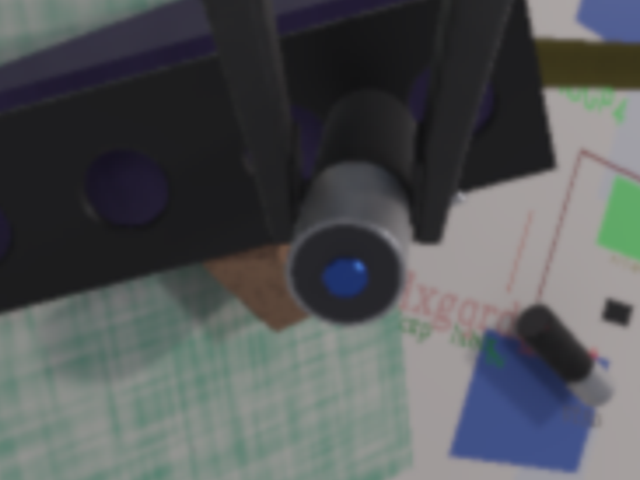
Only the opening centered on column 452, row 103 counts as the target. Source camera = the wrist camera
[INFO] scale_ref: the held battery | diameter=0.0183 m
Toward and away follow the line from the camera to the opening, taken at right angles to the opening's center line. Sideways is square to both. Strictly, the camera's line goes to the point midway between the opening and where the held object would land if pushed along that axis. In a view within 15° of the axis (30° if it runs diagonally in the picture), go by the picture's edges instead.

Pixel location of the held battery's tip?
(369, 131)
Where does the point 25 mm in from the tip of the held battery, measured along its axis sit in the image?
(362, 176)
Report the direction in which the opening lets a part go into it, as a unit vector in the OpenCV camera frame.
[-0.05, -0.42, 0.91]
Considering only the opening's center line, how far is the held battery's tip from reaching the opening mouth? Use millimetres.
Unclear at this size: roughly 1 to 25 mm. A closer look would help.
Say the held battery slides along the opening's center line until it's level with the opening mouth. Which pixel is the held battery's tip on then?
(364, 109)
